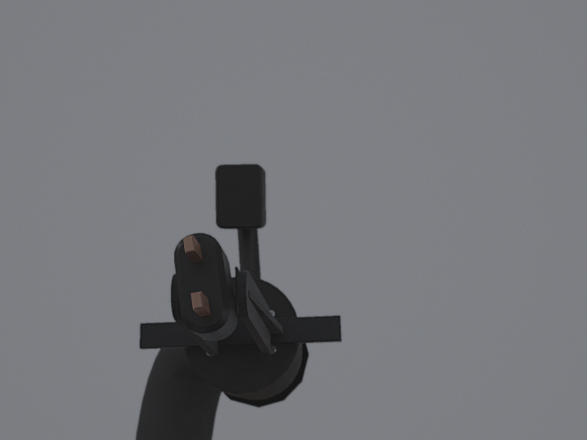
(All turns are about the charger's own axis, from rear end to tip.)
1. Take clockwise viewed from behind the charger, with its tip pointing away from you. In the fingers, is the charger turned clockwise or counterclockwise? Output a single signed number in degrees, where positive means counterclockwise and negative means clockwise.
-8
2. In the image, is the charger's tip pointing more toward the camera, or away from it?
toward
